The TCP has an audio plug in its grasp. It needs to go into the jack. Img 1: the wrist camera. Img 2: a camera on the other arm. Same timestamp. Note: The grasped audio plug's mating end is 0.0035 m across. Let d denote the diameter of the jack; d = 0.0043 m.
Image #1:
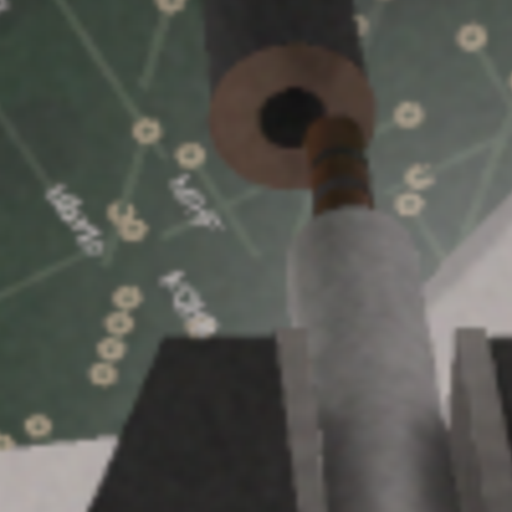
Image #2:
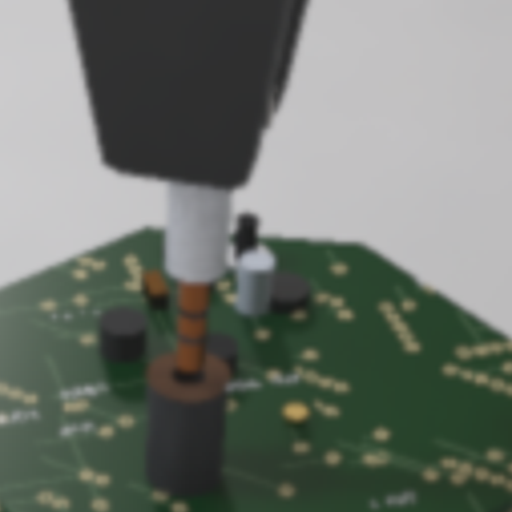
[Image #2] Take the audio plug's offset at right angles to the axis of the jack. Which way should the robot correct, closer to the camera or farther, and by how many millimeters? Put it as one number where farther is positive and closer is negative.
+2.3 mm

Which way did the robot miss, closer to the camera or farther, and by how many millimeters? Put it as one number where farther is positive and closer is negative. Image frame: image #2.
-2.3 mm
